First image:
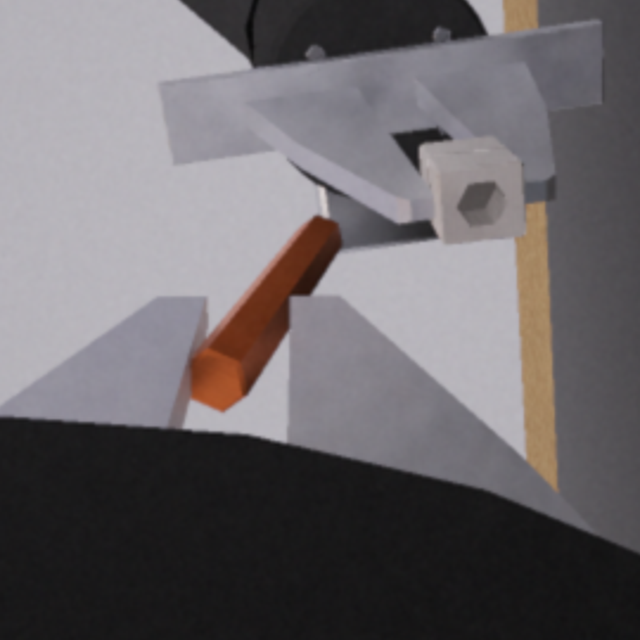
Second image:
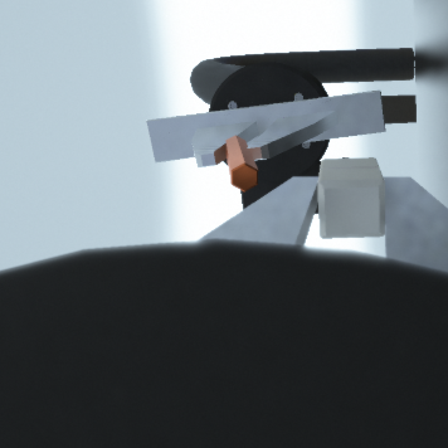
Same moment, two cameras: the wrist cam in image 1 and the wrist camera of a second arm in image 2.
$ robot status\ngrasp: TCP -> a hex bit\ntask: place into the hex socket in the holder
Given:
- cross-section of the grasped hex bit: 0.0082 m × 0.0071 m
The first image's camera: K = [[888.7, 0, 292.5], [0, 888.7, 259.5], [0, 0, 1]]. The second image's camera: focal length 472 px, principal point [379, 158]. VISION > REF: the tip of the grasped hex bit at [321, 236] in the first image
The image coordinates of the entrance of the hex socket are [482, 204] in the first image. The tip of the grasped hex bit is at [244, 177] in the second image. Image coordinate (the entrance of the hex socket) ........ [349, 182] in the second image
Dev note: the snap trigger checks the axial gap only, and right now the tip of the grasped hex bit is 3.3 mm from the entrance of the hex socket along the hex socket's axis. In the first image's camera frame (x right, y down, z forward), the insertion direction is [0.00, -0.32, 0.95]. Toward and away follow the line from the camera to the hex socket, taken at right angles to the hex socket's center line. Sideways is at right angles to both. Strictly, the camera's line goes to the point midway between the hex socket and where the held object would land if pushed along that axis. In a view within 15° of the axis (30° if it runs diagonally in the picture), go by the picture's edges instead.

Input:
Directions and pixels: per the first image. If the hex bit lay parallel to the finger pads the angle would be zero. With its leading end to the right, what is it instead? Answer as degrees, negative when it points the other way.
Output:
14
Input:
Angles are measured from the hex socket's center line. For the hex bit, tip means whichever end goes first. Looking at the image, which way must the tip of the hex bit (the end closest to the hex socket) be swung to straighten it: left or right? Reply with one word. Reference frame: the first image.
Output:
left
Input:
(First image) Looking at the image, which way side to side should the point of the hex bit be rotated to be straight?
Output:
Left
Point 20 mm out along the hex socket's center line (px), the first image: [509, 238]
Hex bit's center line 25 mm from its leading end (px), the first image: [283, 288]
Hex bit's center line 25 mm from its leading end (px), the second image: [239, 160]
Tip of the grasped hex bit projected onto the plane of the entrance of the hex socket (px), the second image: [242, 180]
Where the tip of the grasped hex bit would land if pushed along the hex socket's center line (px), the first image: [320, 230]
